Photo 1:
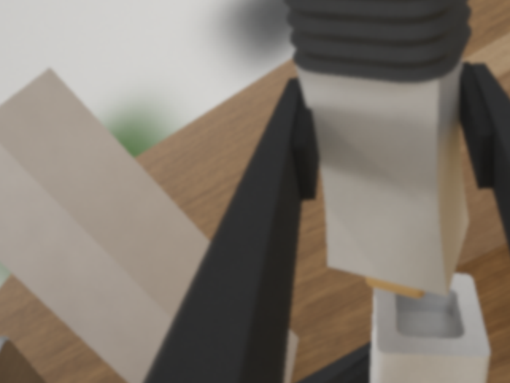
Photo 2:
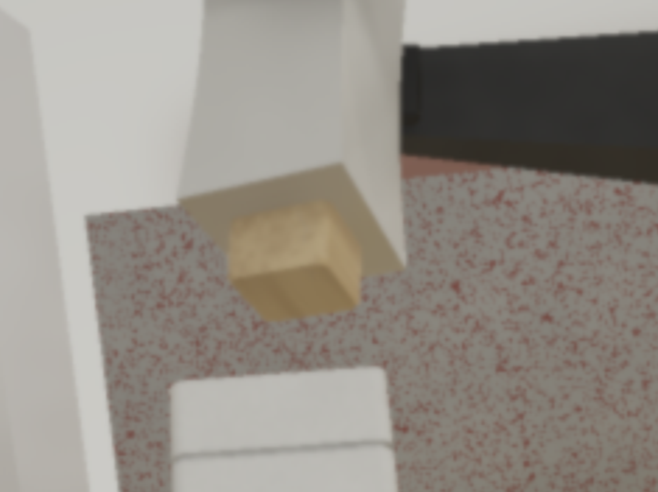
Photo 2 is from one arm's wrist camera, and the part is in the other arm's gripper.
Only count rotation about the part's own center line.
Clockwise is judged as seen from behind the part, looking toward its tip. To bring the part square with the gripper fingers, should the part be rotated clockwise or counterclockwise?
Counterclockwise

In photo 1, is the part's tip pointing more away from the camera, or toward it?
Away

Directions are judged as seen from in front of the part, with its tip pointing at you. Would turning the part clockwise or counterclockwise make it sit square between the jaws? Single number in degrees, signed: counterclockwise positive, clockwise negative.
-20.8

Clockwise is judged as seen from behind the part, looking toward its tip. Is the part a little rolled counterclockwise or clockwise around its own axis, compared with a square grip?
Clockwise
